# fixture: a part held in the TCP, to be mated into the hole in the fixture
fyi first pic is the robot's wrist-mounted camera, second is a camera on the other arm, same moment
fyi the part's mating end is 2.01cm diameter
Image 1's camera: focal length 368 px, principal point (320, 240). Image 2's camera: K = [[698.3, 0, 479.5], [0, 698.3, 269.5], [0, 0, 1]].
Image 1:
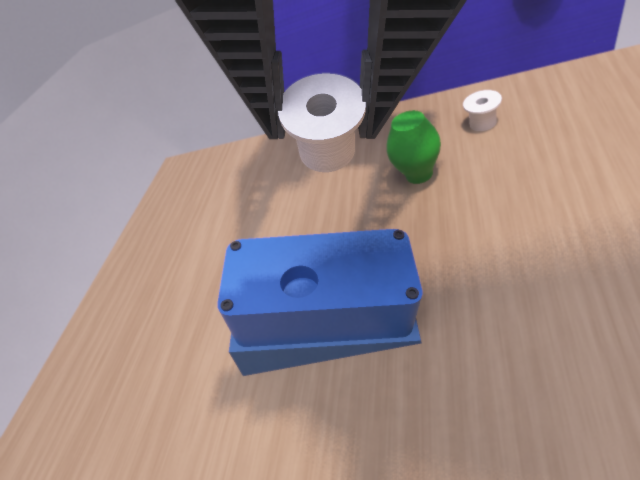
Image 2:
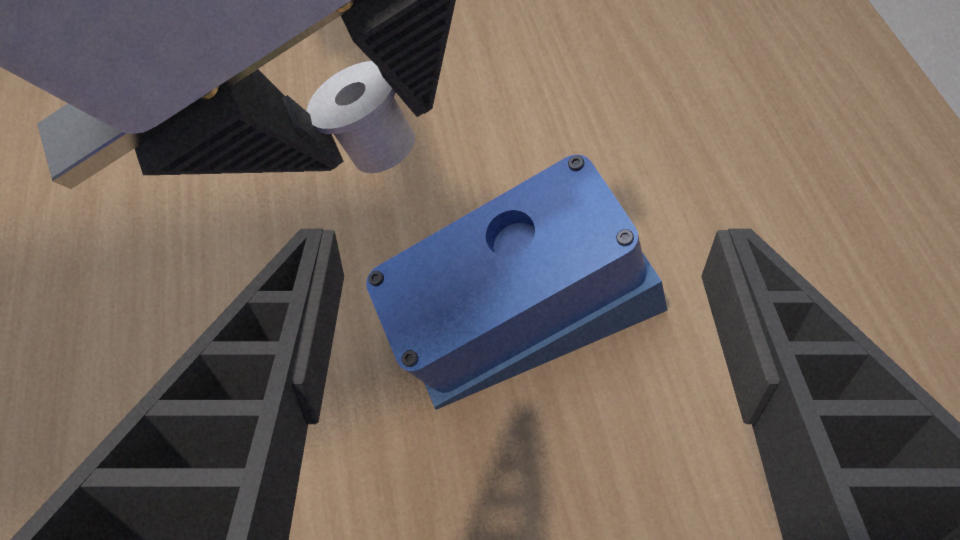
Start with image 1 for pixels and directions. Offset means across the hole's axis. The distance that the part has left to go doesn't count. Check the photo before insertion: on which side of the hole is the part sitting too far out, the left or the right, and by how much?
The right, 18.9 mm

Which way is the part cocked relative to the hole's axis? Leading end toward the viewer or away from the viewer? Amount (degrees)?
away, 14°

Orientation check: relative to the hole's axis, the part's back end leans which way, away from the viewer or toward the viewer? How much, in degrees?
toward, 14°

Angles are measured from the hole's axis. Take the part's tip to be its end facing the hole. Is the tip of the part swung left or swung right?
It's swung right.

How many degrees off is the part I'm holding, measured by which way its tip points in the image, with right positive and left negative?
4°
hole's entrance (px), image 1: (299, 281)
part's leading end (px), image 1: (327, 149)
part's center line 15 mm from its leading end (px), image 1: (323, 119)
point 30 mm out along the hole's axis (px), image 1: (292, 245)
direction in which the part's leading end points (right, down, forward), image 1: [0.10, 0.43, 0.90]
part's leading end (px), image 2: (384, 148)
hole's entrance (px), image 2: (510, 233)
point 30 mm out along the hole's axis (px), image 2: (488, 197)
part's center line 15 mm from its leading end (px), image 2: (360, 110)
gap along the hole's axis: 81.8 mm
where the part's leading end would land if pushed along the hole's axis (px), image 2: (469, 256)
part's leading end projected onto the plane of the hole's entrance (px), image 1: (334, 278)

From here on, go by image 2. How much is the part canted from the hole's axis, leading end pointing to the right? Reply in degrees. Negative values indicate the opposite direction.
4

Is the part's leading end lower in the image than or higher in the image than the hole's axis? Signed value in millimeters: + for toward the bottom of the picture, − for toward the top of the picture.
8.2
